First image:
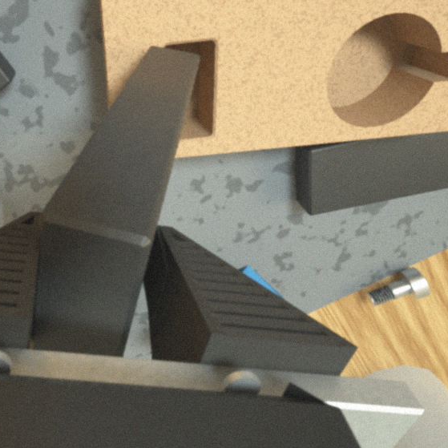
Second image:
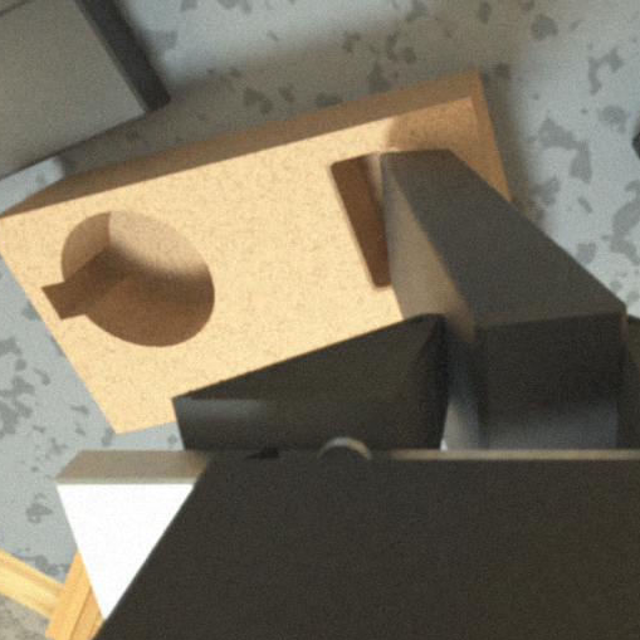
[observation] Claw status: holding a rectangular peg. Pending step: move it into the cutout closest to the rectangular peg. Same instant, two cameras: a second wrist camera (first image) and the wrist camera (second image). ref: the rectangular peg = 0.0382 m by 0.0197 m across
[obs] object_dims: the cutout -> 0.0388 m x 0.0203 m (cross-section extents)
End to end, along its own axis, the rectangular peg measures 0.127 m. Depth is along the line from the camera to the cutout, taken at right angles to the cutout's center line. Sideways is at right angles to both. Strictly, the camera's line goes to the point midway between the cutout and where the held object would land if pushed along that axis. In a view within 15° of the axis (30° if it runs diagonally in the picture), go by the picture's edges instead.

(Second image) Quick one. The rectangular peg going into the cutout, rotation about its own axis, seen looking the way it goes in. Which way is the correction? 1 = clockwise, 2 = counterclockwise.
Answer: 2
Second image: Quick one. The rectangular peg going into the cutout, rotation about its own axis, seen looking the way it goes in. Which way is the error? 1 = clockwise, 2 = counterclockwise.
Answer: 1
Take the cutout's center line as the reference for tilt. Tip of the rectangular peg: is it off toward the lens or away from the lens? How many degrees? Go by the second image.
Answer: Away from the lens, 11°
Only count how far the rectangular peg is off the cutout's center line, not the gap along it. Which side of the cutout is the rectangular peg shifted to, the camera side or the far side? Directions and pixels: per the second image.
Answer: The camera side, 6.2 mm.
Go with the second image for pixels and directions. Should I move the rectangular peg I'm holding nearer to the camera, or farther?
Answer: I should move it farther.
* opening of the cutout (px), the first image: (189, 93)
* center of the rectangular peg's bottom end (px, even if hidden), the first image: (164, 98)
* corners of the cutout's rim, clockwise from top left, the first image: (163, 45), (216, 39), (213, 137), (165, 142)
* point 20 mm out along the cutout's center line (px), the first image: (199, 107)
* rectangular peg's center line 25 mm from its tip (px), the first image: (155, 120)
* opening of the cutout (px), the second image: (385, 222)
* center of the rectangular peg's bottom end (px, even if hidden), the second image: (420, 220)
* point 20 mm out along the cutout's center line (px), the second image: (375, 248)
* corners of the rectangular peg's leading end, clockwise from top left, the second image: (383, 156), (447, 152), (455, 279), (395, 285)
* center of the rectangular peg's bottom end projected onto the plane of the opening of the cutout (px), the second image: (422, 214)
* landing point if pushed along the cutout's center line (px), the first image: (162, 95)
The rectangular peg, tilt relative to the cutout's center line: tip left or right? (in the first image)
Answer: right
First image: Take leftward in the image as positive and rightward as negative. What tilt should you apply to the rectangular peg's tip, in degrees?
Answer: 15°
